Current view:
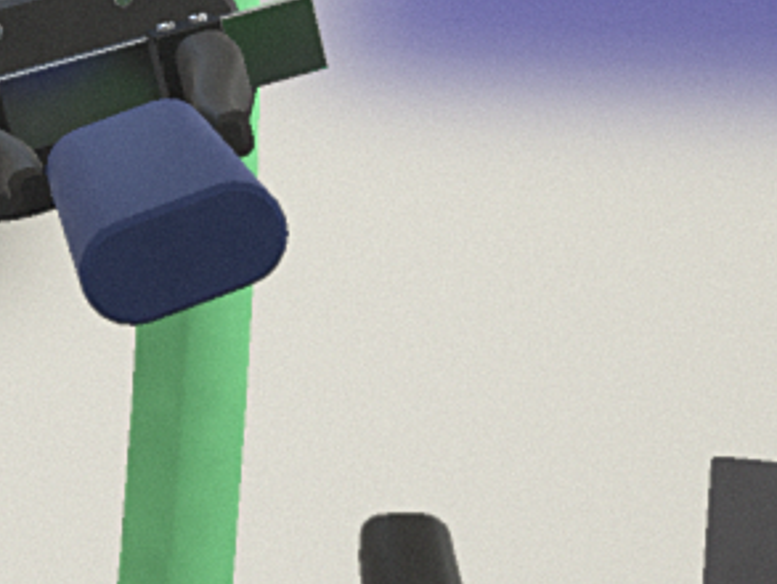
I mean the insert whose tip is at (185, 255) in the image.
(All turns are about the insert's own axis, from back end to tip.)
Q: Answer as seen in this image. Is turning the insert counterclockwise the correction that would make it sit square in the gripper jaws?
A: no
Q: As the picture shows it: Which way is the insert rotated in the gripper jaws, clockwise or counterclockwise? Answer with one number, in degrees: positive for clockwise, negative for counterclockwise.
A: -5
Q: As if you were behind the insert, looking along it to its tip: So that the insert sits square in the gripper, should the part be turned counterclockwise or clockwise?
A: counterclockwise
